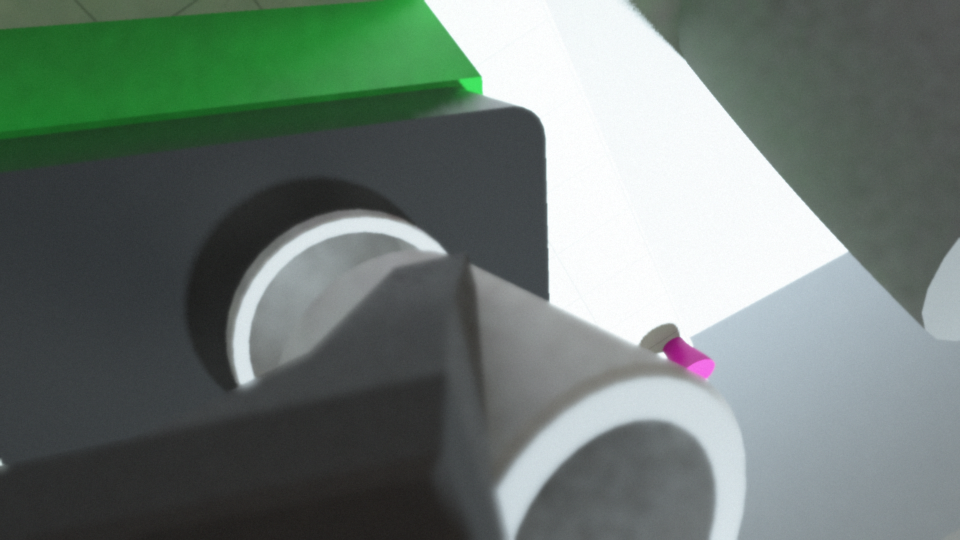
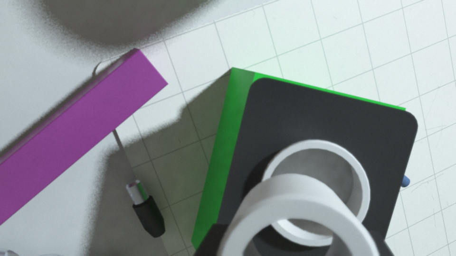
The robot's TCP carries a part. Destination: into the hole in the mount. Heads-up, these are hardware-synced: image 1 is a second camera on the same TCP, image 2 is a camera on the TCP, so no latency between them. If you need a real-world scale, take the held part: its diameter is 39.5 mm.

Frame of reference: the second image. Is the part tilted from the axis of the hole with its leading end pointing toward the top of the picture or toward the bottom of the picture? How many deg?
down, 6 degrees

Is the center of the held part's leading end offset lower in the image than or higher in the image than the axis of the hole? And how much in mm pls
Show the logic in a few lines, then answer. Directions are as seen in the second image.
Leading end at (291, 230), hole at (314, 194)
Gap along the axis ≈ 40.1 mm
Pushed straight in, it lands at (290, 200)
Its miss has a component of 6.3 px toward the bottom of the picture
Scale that way ≈ 2.24 px/mm
Offset = 6.3 / 2.24 = 2.8 mm
Final answer: lower, 2.8 mm

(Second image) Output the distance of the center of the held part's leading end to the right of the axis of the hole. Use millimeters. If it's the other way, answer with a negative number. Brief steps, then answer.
Leading end at (291, 230), hole at (314, 194)
Gap along the axis ≈ 40.1 mm
Pushed straight in, it lands at (290, 200)
Its miss has a component of 23.7 px to the left
Scale that way ≈ 2.33 px/mm
Offset = 23.7 / 2.33 = 10.2 mm
Final answer: -10.2

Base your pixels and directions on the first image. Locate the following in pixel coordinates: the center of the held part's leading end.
(402, 379)

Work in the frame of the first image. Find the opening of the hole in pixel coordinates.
(356, 335)

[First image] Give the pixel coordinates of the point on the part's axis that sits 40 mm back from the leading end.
(563, 503)

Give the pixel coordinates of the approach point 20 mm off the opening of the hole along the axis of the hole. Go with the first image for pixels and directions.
(392, 375)

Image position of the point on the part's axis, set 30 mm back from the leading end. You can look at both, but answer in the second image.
(294, 254)

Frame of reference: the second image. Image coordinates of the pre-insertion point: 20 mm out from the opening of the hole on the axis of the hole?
(317, 207)

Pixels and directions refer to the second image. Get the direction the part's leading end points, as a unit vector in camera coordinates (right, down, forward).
[0.12, 0.00, 0.99]

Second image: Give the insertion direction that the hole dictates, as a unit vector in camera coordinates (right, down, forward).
[0.13, -0.10, 0.99]

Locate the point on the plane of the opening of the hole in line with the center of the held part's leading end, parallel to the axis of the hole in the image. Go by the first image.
(325, 295)

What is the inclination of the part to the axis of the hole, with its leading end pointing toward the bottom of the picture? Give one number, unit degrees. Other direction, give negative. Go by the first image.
1

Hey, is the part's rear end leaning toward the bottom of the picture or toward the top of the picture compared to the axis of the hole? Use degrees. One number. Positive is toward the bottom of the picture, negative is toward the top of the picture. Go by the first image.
-1
